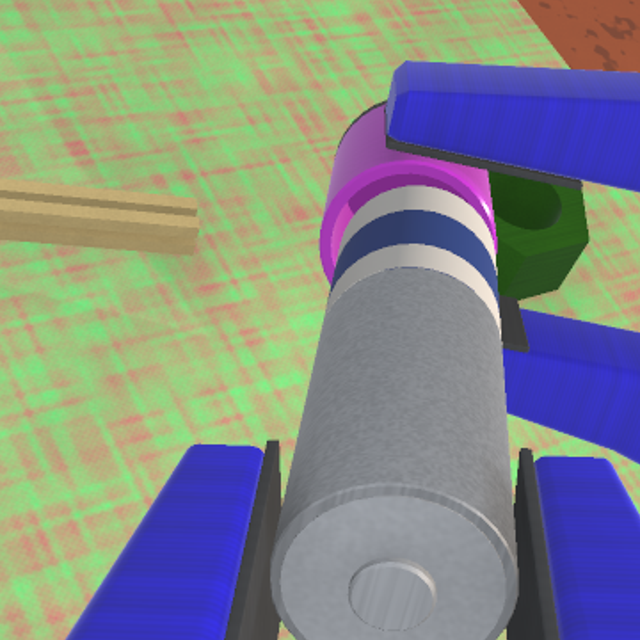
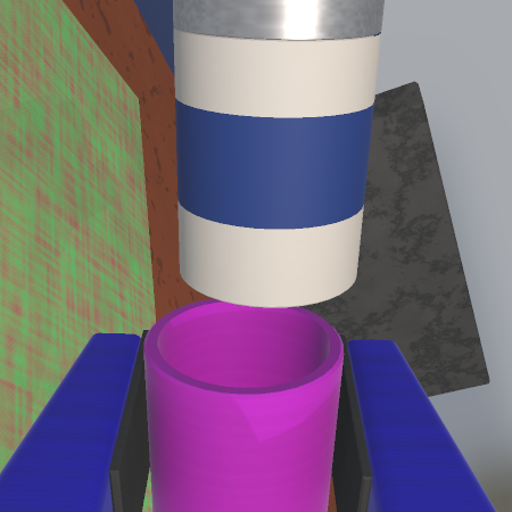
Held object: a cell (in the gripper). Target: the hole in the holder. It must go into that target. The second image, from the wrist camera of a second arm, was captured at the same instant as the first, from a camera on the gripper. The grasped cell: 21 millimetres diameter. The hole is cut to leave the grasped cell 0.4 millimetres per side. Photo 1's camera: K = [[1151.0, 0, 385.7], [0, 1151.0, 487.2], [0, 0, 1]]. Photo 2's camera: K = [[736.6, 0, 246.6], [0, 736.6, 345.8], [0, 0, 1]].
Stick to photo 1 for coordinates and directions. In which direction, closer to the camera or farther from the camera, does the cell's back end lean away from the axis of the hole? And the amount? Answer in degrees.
0.1° closer

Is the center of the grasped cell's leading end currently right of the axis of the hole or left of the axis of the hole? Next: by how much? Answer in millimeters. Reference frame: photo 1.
1.3 mm right

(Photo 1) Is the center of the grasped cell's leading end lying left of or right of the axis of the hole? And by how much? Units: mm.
1.3 mm right

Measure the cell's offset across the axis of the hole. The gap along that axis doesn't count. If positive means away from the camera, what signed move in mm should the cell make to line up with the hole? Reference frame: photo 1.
+2.4 mm

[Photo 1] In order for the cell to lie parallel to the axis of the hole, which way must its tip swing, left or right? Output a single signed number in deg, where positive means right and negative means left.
-1.4
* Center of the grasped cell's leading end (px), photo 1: x=417, y=260
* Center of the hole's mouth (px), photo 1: x=407, y=248
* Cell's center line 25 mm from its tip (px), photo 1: x=410, y=345
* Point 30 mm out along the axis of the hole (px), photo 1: x=404, y=344
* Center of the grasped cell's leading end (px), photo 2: x=267, y=271
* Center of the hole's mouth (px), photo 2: x=244, y=339
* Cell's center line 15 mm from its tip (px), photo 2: x=272, y=144
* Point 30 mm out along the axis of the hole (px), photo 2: x=250, y=95
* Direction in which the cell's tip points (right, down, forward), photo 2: [-0.02, 0.87, 0.49]
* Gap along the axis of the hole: 10.0 mm
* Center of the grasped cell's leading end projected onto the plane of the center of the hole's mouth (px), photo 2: x=264, y=343
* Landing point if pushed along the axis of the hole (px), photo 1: x=417, y=233

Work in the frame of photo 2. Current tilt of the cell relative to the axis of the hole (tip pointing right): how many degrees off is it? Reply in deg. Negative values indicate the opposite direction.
0.2

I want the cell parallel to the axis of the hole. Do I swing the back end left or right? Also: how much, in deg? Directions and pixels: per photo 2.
0.2° right
